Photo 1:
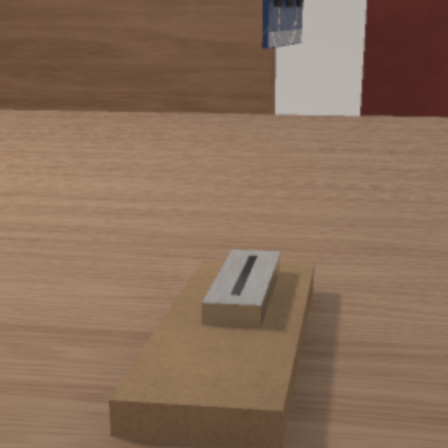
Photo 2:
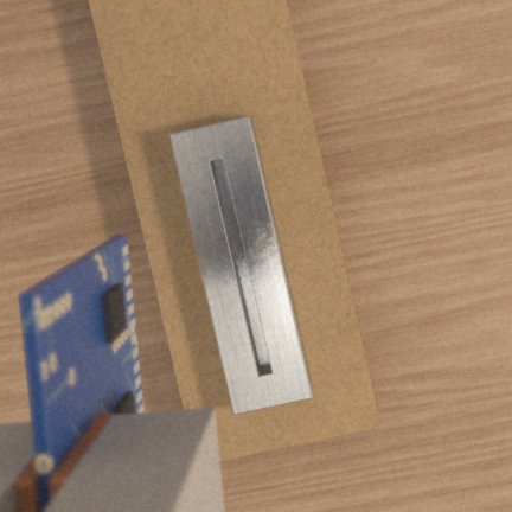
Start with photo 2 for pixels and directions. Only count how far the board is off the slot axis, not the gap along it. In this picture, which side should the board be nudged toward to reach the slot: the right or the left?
It should be nudged toward the right.
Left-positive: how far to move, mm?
-8.4 mm
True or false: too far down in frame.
True
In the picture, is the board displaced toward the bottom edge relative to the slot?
Yes
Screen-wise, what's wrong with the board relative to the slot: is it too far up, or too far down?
It's too far down on the screen.
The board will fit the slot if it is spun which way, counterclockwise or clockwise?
counterclockwise
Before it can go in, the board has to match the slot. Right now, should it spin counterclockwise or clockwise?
counterclockwise
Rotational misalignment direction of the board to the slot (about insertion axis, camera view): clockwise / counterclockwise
clockwise
